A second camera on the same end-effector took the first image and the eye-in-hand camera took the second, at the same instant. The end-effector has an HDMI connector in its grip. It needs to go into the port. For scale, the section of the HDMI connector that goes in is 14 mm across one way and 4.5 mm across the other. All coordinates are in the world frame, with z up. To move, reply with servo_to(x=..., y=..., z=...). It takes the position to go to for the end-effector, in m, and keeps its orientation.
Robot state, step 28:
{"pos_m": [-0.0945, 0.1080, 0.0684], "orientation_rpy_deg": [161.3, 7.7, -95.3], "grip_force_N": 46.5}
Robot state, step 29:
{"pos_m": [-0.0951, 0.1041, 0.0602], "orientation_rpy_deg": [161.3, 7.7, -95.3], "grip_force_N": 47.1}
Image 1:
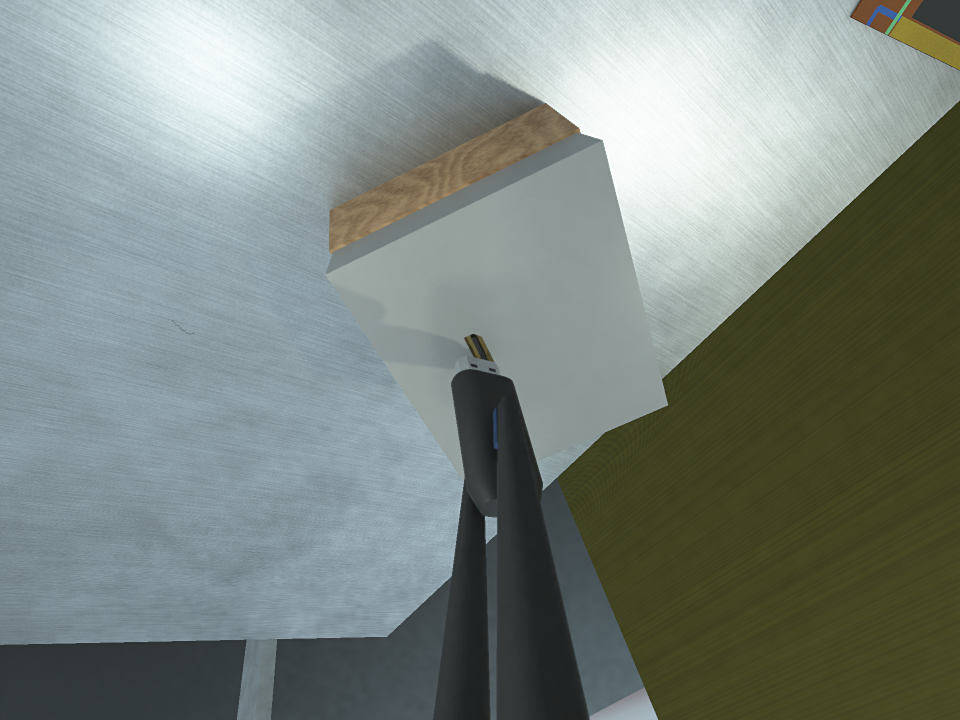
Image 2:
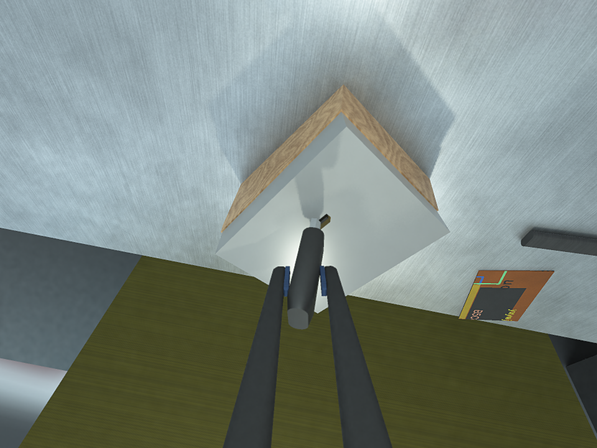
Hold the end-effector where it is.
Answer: servo_to(x=-0.0951, y=0.1041, z=0.0602)
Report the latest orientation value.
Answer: [161.3, 7.7, -95.3]
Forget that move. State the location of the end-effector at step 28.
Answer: [-0.0945, 0.1080, 0.0684]
